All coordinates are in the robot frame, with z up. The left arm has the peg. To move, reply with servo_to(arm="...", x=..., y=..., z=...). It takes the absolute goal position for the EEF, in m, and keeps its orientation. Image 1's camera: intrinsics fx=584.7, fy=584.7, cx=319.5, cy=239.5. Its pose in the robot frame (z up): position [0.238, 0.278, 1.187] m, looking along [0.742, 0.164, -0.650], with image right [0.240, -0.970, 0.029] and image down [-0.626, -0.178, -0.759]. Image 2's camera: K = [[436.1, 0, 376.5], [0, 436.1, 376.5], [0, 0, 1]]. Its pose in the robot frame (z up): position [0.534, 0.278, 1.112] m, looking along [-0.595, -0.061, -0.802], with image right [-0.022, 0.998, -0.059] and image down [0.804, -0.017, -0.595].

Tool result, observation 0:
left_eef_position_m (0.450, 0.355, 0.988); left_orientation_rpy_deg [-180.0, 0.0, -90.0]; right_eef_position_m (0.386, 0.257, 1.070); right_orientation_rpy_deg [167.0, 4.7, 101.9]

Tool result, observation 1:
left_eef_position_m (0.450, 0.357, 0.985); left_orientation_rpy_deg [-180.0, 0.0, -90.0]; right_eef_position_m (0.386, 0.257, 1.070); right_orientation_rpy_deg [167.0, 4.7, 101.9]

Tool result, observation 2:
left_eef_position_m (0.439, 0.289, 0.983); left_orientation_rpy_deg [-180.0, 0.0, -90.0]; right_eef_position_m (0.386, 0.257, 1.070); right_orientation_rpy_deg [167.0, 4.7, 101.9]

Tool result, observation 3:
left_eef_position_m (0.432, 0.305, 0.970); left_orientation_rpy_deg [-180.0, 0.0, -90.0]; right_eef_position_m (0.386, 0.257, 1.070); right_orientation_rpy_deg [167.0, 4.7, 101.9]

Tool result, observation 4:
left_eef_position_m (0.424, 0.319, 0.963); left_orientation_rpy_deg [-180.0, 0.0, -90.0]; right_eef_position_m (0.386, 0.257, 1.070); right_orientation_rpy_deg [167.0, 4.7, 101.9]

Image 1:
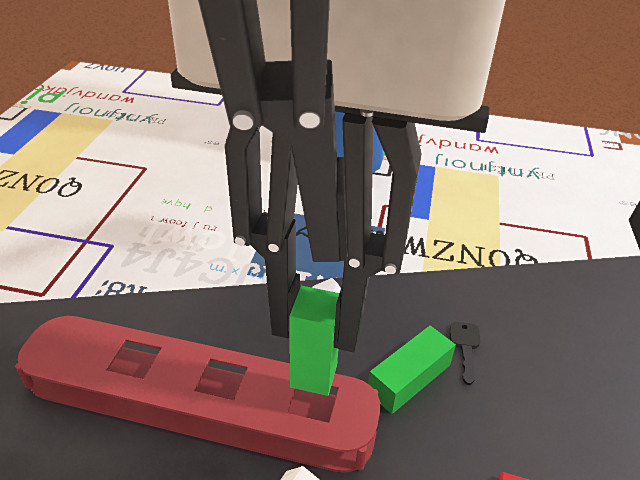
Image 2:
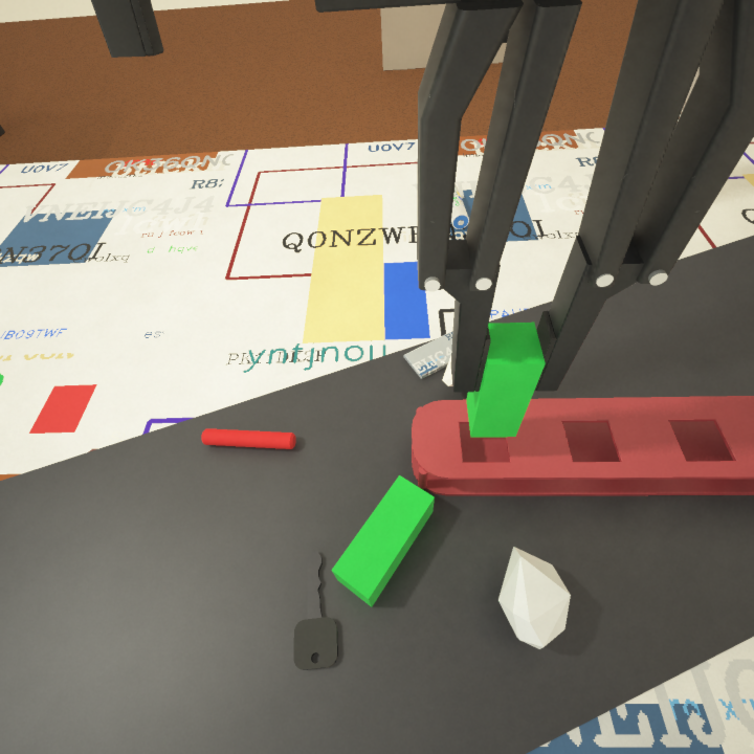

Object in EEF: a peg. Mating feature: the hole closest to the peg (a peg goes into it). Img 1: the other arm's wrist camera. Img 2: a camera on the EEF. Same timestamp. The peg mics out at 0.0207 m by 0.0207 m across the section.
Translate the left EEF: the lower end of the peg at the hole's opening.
servo_to(arm="left", x=0.424, y=0.319, z=0.941)

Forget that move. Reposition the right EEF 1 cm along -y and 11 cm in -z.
servo_to(arm="right", x=0.386, y=0.247, z=0.960)

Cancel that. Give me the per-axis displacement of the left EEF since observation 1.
(-0.026, -0.038, -0.022)
